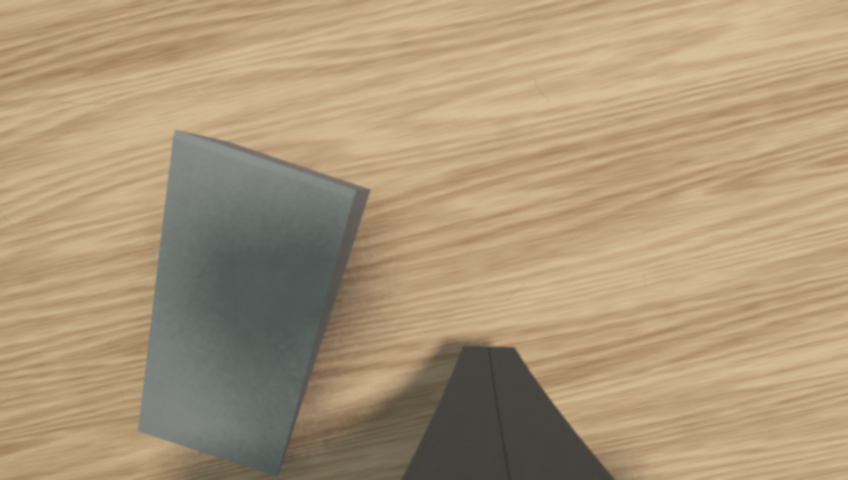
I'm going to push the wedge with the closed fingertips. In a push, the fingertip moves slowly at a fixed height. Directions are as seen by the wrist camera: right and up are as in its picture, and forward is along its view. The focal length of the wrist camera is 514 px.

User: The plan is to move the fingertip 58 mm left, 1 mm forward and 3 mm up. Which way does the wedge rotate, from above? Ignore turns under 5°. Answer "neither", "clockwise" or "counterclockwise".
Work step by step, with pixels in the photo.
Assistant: The push goes from [486, 361] to [268, 348].
In the photo, it goes mostly left.
The center of mass is at [254, 278]. Projected to the push's height, it's at [249, 281].
The push's line passes below the center of mass.
Pushing left, below the center of mass, turns it clockwise.
Answer: clockwise
